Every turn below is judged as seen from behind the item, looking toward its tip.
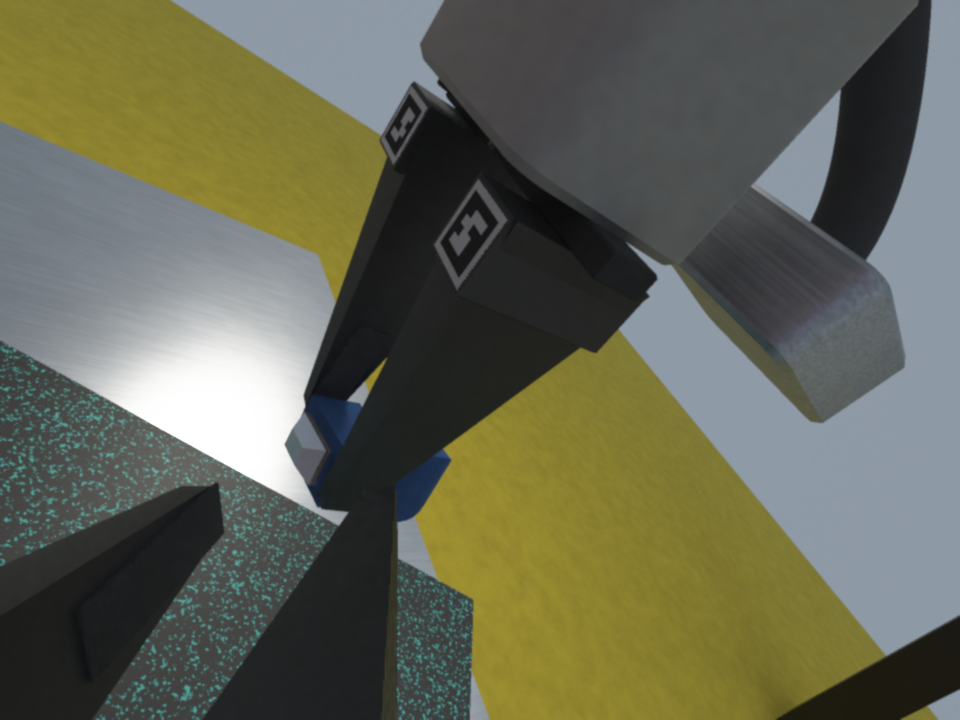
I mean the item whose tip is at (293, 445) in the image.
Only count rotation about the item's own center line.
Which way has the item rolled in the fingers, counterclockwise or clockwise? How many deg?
13° clockwise
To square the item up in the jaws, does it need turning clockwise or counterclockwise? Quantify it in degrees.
13° counterclockwise
